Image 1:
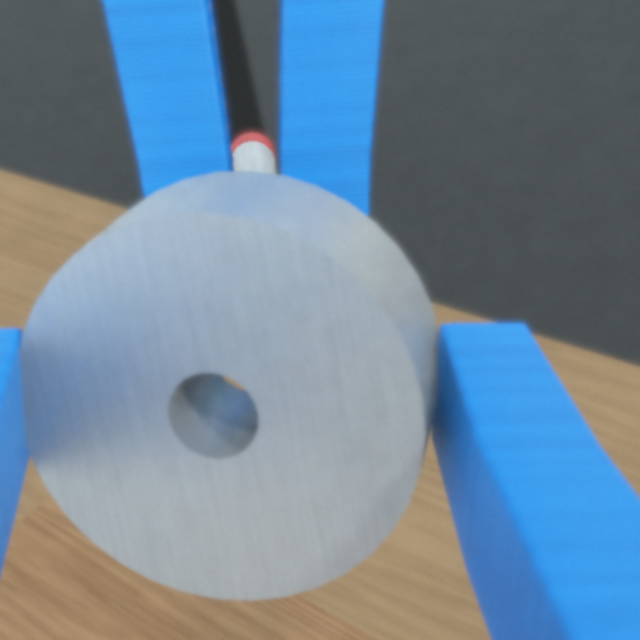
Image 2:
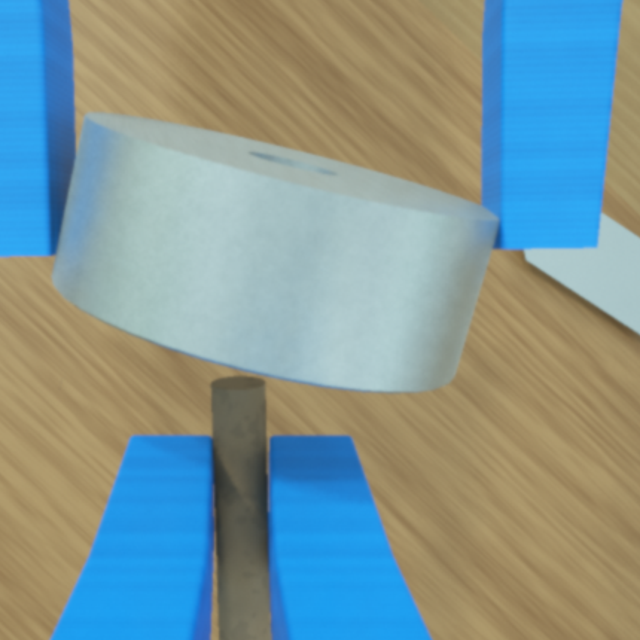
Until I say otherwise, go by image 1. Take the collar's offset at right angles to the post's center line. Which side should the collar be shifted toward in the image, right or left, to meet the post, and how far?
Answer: Right, 2 mm
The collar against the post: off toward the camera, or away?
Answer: toward the camera
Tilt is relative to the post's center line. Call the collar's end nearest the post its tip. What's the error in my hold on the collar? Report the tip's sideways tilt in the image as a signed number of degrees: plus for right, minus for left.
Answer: 15°
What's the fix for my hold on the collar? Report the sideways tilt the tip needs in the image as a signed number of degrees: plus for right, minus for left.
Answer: -15°
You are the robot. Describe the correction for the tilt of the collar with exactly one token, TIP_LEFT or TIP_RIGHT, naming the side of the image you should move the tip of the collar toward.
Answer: TIP_LEFT
